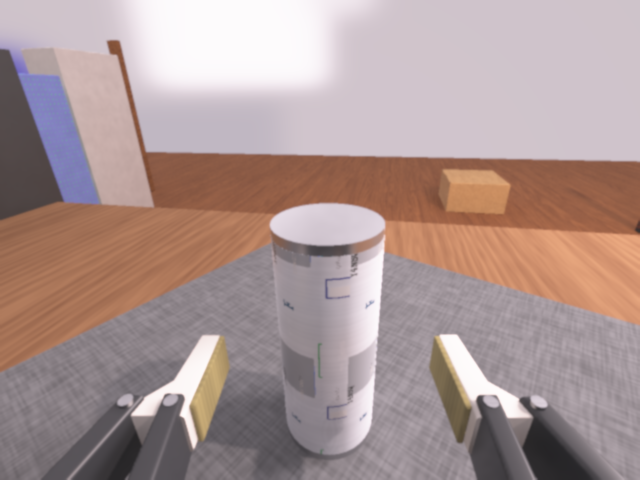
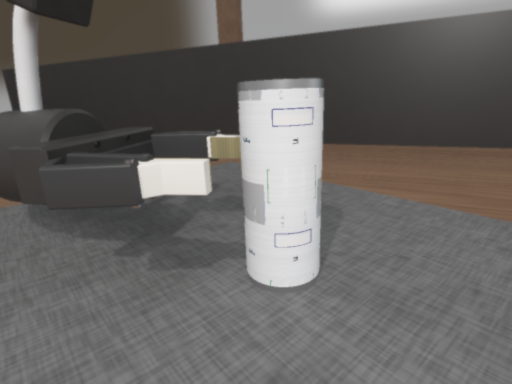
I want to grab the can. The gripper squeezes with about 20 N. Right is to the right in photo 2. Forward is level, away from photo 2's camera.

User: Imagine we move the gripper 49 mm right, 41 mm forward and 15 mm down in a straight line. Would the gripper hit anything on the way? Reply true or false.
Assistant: true
